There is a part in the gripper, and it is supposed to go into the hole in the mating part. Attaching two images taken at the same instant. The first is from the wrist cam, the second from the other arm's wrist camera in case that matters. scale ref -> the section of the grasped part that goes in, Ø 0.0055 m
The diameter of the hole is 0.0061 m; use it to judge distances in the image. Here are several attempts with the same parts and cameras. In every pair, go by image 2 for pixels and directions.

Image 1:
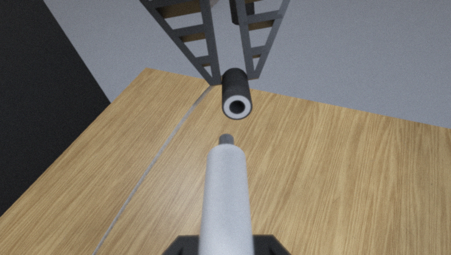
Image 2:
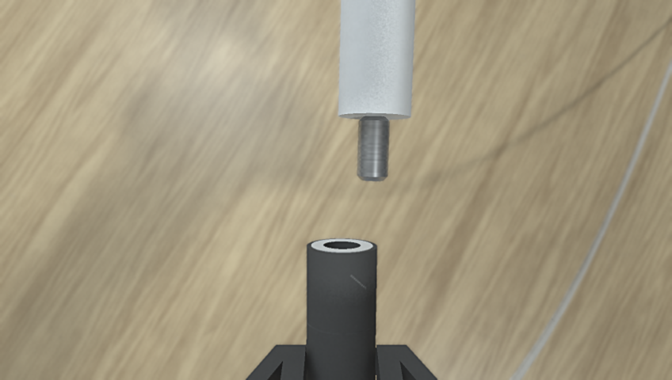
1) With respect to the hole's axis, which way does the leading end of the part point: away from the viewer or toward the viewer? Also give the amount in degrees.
0 degrees

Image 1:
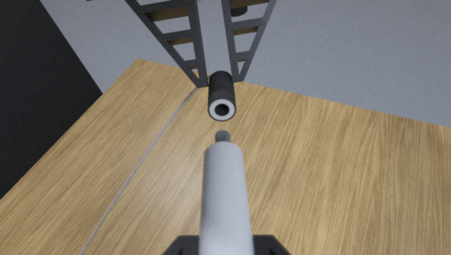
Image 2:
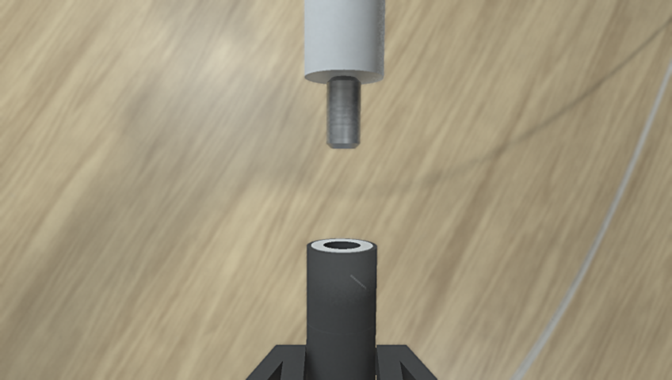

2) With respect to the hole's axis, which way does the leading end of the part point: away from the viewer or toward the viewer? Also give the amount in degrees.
0 degrees

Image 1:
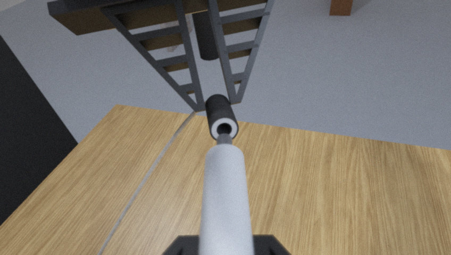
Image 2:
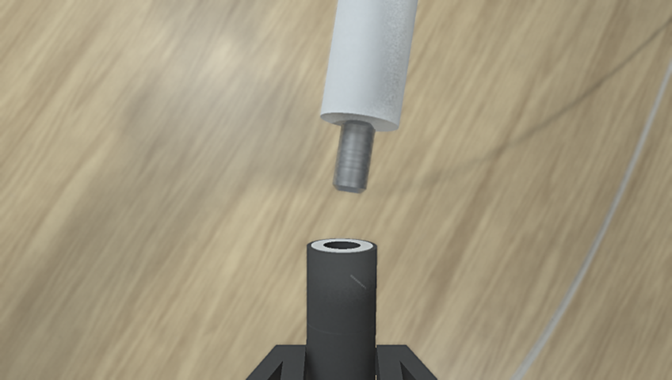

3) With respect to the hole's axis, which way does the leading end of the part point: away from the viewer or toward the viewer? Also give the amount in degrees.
toward, 6 degrees

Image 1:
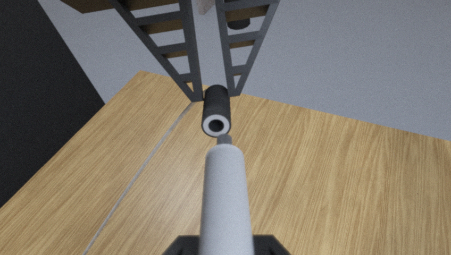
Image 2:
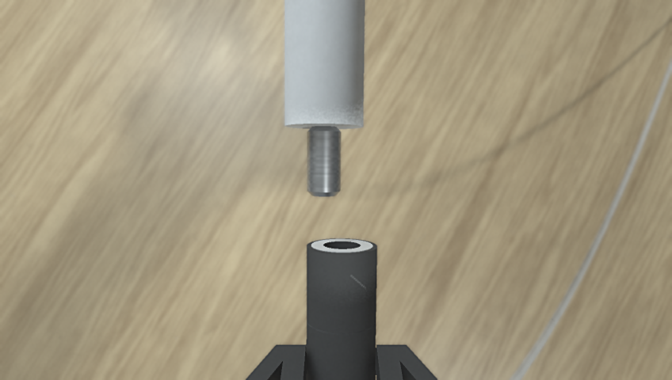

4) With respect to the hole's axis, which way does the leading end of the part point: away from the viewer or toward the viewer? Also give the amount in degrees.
0 degrees

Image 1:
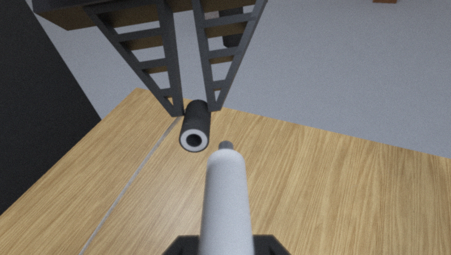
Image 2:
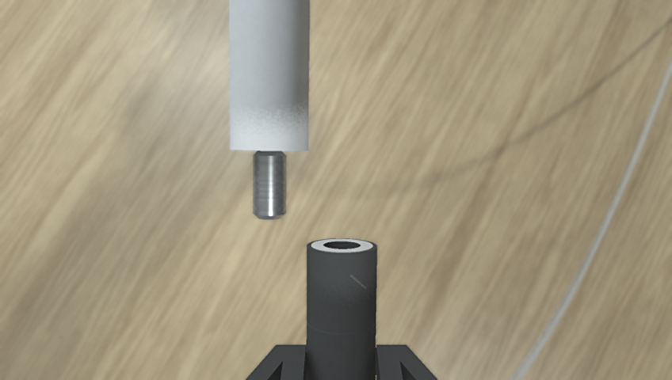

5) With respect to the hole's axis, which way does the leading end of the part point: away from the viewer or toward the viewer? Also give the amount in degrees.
away, 1 degree

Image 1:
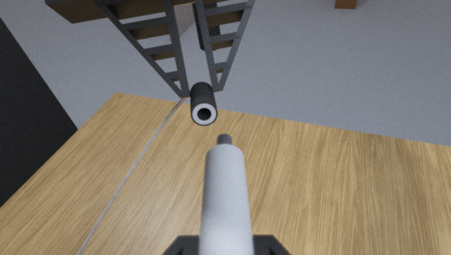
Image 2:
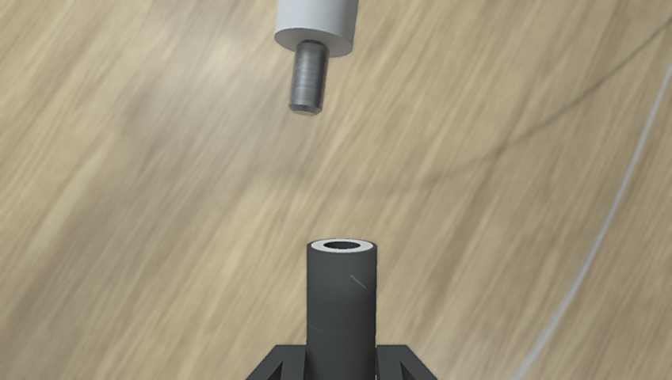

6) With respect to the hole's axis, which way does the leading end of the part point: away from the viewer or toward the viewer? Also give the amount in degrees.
toward, 4 degrees
